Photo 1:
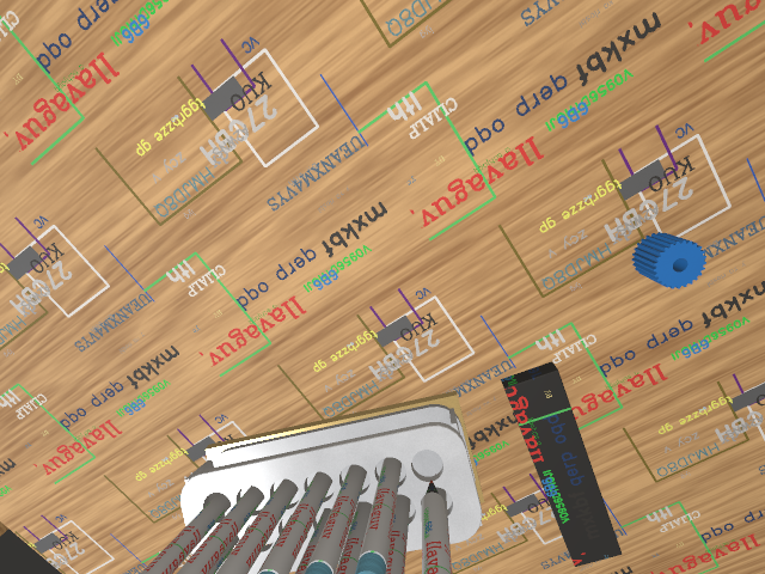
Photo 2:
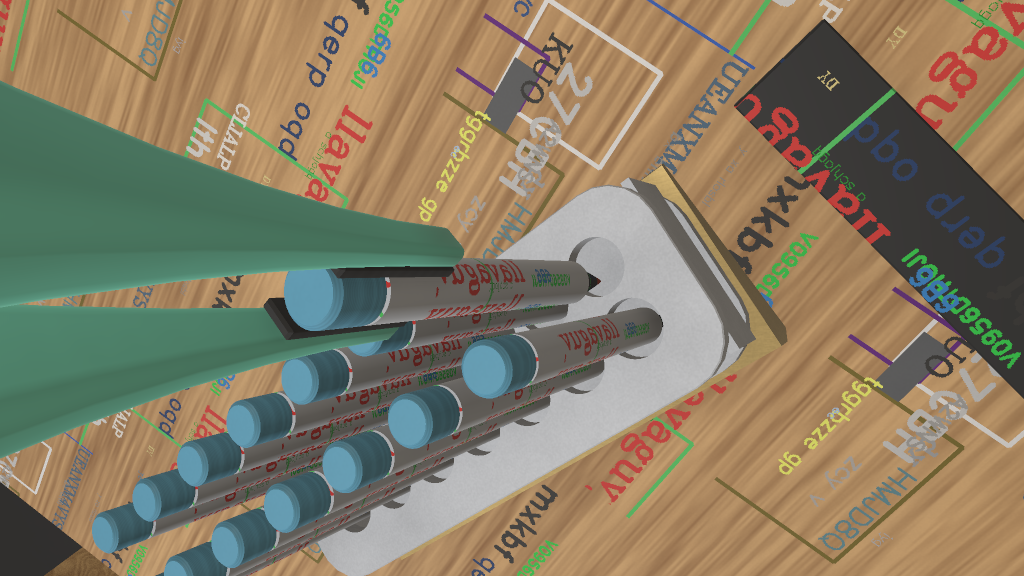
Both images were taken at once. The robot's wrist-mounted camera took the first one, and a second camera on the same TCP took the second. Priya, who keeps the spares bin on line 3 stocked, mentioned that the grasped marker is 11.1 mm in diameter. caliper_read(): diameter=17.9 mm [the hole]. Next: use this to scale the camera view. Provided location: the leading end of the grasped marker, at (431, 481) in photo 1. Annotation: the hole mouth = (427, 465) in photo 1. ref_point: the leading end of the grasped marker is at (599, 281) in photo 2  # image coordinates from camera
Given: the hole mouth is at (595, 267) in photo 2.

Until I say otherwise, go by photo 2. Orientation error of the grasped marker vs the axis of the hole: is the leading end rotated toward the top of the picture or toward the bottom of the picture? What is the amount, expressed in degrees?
Down, 1 degree
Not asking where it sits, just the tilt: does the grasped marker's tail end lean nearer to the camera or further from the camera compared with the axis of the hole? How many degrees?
Nearer, 1 degree
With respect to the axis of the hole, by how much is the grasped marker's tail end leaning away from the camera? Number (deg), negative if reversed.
-1
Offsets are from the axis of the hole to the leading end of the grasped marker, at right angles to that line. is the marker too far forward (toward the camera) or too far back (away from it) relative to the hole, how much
too far forward, 3.4 mm
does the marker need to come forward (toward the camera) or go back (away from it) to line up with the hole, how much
back, 3.4 mm
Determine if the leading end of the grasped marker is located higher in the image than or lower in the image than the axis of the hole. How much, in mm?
Lower, 4.2 mm
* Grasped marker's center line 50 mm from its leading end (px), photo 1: (435, 539)
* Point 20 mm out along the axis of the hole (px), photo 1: (427, 484)
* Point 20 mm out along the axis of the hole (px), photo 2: (568, 268)
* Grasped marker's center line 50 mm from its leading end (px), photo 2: (521, 284)
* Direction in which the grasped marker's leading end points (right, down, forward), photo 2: [0.45, -0.02, 0.89]
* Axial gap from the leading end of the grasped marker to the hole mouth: 6.8 mm
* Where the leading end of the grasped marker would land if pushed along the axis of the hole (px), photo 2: (607, 280)
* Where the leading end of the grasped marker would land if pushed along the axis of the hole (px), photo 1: (431, 474)
